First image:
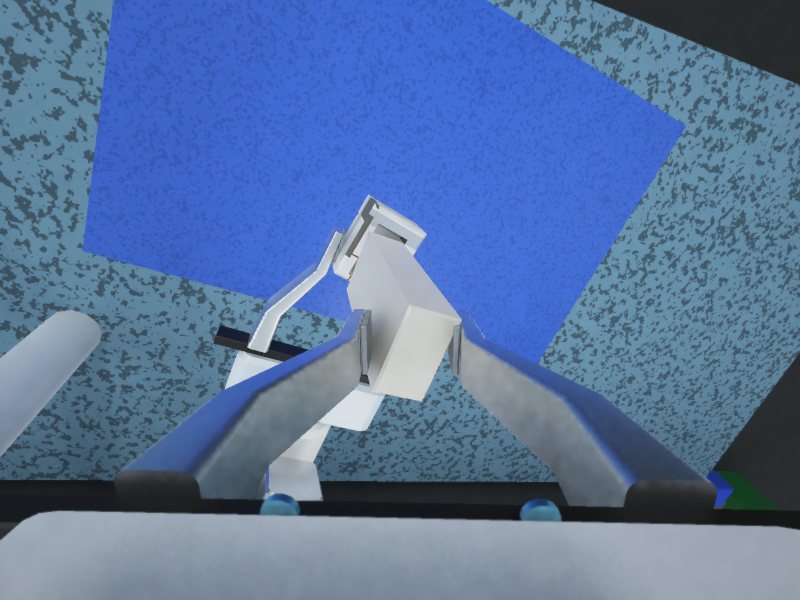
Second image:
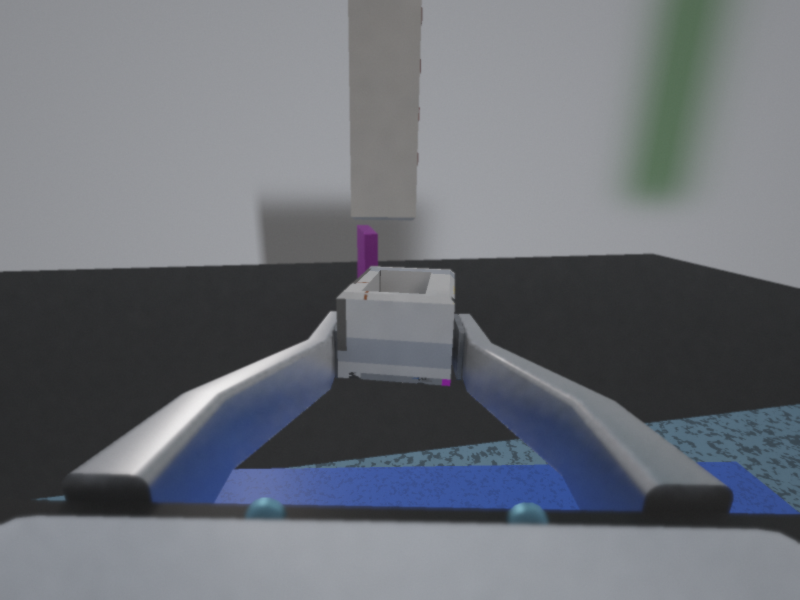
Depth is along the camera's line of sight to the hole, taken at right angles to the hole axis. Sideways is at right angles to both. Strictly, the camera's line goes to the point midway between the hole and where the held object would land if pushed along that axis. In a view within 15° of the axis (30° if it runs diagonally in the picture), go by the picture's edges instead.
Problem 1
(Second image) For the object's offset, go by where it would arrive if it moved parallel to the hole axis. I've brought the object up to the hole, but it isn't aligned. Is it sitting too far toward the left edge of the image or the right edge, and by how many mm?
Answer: The left edge, 6.0 mm
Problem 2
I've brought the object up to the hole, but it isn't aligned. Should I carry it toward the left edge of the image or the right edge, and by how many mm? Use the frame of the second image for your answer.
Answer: The right edge, 6.0 mm
